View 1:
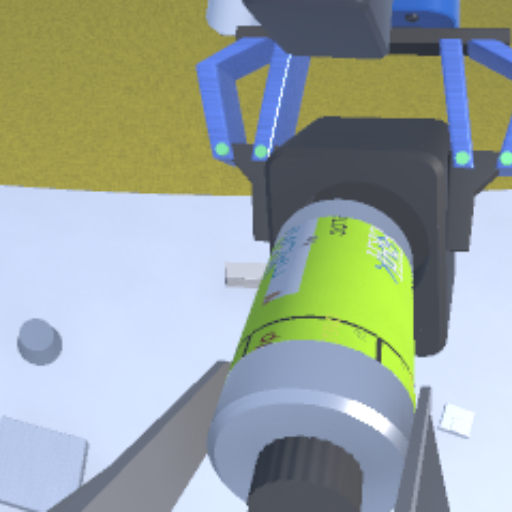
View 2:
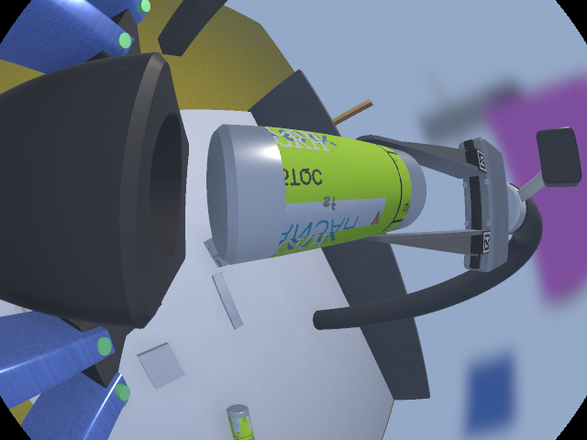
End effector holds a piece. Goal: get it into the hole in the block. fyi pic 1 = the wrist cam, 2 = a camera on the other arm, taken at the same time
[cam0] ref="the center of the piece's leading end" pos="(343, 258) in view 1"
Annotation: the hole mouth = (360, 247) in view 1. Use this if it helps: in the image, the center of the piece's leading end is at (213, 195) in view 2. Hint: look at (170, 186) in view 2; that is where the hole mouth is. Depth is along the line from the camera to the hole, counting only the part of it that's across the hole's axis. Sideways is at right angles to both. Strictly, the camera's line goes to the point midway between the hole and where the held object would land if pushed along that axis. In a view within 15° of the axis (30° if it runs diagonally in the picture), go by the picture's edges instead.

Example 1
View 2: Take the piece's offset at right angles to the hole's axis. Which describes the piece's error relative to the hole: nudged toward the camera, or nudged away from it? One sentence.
It's nudged toward the camera.
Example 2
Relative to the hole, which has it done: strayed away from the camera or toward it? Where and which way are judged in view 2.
toward
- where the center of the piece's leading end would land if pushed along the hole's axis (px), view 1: (352, 242)
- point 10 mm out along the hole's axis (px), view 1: (354, 258)
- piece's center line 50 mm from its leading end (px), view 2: (340, 189)
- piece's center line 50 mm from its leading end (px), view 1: (326, 357)
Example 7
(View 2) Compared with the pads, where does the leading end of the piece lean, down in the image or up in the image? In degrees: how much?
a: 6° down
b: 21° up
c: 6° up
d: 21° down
a
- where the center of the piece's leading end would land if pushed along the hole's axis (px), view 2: (169, 194)
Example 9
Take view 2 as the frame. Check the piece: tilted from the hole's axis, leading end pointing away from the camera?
no
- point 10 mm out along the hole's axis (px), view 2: (201, 187)
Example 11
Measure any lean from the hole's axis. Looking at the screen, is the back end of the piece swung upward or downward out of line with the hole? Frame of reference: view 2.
upward
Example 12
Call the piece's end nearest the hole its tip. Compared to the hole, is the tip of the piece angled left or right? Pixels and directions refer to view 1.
Left.
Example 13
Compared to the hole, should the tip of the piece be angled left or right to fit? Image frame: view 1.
Right.
